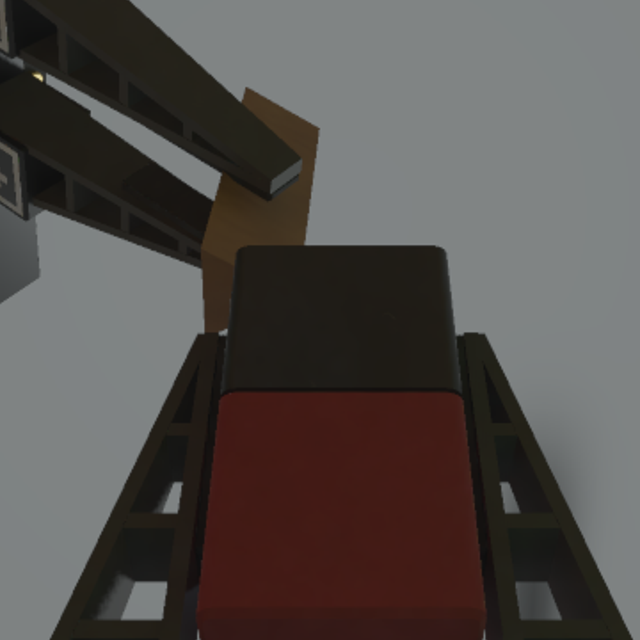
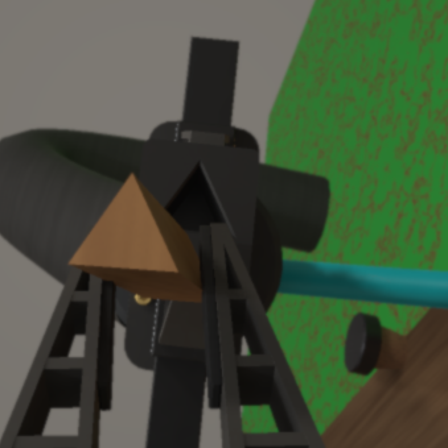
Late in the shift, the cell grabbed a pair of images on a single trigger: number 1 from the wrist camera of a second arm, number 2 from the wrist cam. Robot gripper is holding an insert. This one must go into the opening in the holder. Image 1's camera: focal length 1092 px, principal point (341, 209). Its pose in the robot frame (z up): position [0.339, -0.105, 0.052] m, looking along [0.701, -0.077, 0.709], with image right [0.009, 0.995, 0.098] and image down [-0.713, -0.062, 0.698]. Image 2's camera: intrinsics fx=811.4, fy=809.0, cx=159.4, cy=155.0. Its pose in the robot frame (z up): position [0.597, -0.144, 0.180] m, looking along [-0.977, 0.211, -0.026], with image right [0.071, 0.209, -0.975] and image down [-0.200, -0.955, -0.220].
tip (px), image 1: (234, 296)
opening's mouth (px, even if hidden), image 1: (341, 312)
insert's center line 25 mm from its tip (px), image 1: (254, 204)
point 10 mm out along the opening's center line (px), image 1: (341, 262)
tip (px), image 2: (183, 278)
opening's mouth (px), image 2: (195, 208)
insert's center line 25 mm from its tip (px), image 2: (161, 262)
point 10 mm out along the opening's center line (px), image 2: (196, 200)
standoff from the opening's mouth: 4 mm
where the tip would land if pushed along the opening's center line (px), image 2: (183, 279)
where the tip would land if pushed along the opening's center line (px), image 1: (232, 317)
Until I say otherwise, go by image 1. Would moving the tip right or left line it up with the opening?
right
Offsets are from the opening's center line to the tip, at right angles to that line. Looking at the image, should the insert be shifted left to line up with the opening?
No
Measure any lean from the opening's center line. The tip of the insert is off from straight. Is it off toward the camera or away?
toward
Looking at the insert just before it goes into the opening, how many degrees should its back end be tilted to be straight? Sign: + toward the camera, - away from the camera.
+9°
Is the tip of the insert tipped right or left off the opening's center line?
left
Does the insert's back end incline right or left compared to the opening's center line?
right
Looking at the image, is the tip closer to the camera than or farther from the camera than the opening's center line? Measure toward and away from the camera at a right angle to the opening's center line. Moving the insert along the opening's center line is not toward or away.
farther
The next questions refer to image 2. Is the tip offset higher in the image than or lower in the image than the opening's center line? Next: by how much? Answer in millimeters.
15 mm lower
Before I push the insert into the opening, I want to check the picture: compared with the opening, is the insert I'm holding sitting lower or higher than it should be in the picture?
lower
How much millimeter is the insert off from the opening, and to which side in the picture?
2 mm to the left
